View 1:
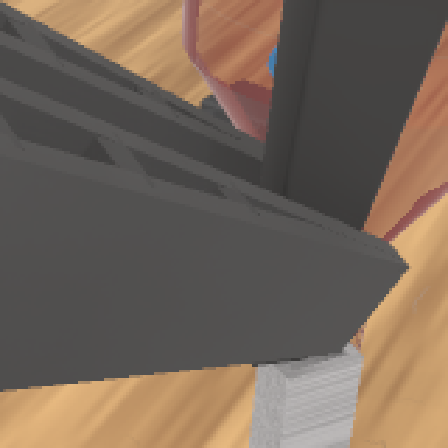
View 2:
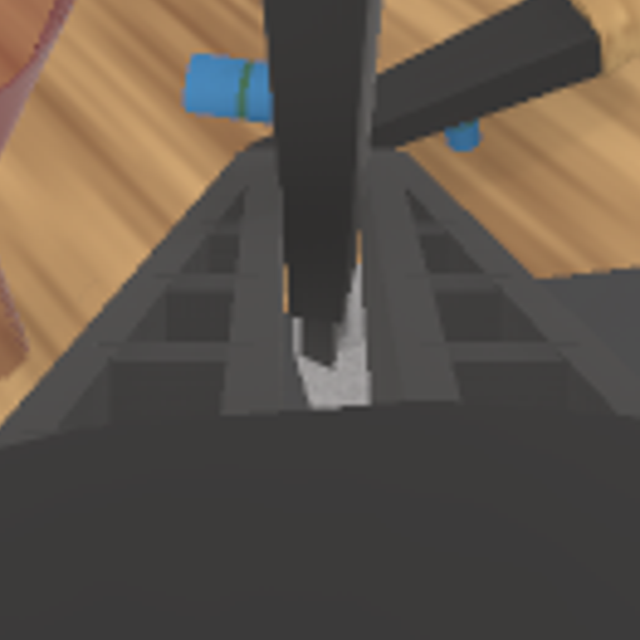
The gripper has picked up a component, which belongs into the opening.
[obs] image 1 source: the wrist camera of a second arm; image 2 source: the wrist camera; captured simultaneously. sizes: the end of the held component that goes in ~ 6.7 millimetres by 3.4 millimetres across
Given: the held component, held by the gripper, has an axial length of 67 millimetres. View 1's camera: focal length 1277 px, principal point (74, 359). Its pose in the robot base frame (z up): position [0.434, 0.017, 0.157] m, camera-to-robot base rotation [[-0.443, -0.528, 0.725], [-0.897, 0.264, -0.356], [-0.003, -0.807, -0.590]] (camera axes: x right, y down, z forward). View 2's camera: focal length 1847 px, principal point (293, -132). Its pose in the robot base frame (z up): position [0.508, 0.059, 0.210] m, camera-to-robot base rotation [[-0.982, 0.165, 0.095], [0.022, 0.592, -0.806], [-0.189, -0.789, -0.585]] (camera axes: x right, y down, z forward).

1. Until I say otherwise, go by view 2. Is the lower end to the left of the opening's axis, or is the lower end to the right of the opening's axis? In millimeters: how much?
1.4 mm left

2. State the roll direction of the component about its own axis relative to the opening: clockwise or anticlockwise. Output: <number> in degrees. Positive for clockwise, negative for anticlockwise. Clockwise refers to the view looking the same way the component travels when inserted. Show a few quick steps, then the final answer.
Across its lower end, its midline runs from (305, 338) to (340, 343)
Matched to the opening, that would run from (304, 340) to (340, 340)
So it's rolled about 11° clockwise
So: 11

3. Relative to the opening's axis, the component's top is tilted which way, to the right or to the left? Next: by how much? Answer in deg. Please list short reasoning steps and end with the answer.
Lower end at (322, 340)
30 mm back along its center line: (326, 113)
If it were straight, that would be at (259, 116)
The difference has a component of 64.7 px to the right
At about 11.75 px/mm, that's 64.7 / 11.75 = 5.5 mm
Its top leans asin(5.5 / 30) = 11° that way, so its lower end points to the left
So: 11° right

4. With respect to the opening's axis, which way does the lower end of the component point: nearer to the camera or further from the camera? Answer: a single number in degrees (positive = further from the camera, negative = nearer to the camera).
3

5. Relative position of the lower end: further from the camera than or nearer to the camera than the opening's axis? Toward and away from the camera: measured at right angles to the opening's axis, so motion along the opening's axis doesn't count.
Nearer

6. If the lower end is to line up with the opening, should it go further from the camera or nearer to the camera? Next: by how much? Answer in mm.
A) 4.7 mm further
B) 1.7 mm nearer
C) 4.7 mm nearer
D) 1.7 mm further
A
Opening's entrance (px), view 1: (311, 352)
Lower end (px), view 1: (274, 353)
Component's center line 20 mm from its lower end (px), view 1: (309, 218)
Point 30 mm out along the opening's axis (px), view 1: (342, 113)
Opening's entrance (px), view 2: (328, 307)
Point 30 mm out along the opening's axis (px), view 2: (267, 85)
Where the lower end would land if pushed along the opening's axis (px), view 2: (324, 348)
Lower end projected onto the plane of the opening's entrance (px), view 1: (273, 361)

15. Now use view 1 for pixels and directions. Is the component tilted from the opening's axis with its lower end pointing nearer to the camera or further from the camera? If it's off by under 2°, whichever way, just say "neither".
Further

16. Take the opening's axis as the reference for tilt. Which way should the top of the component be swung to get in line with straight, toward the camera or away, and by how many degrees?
Away from the camera, 9°

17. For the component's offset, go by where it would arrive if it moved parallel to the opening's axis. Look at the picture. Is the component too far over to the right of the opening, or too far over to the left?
left
